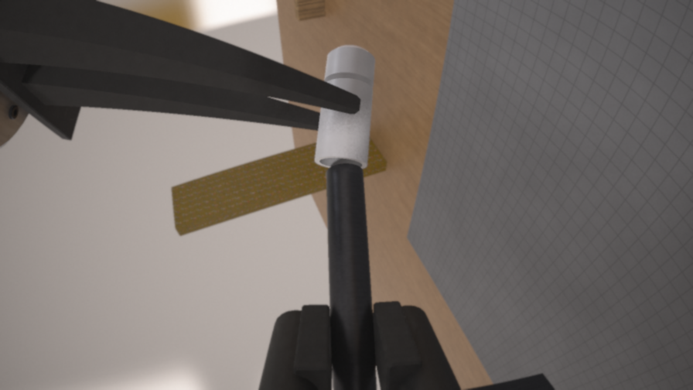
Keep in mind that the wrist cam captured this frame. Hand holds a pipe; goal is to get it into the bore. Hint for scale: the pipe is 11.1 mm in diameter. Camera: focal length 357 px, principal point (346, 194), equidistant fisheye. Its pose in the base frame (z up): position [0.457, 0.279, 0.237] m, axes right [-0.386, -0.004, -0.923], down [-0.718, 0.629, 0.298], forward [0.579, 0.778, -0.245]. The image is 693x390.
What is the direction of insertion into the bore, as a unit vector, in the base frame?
[0.76, -0.50, -0.41]
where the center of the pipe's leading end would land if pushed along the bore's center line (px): (345, 164)
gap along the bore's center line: 2.4 mm
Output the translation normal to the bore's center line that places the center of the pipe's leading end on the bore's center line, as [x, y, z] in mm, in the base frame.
[0.0, -1.1, 1.4]
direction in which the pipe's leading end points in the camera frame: [-0.04, -0.91, 0.42]
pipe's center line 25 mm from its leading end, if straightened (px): (336, 256)
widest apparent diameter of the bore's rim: 43 px
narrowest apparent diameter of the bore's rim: 10 px
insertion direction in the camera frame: [0.09, -0.98, 0.15]
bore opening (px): (340, 163)
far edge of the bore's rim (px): (340, 168)
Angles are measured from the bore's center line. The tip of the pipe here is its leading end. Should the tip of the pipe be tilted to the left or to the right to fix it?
The tip should be tilted to the right.
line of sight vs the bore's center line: 76 deg
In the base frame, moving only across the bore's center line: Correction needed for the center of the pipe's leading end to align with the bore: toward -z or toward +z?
+z
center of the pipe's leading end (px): (344, 172)
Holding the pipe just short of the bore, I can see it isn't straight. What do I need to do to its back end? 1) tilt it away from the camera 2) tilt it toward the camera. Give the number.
1
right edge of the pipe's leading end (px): (363, 172)
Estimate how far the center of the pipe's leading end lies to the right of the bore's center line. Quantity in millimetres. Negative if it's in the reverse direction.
1.4
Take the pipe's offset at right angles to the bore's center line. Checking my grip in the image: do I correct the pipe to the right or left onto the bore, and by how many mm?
Left, 1.4 mm
